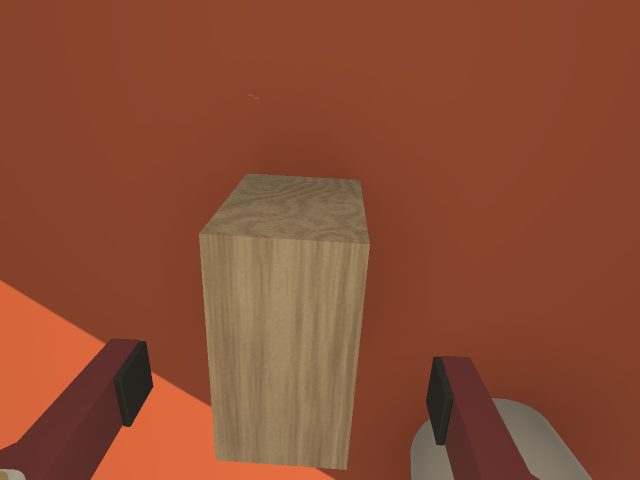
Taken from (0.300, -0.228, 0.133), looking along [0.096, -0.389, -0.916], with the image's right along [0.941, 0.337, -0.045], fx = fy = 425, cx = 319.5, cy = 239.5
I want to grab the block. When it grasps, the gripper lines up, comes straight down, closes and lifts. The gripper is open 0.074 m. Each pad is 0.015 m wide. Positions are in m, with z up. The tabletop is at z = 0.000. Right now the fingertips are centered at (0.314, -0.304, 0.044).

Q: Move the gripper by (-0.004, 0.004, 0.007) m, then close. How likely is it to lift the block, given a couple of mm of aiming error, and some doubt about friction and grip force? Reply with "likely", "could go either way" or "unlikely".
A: could go either way

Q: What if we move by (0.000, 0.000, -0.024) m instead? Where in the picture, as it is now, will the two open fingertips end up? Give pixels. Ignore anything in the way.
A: (181, 314) and (414, 326)

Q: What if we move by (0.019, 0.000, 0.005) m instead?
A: (214, 399) and (501, 415)
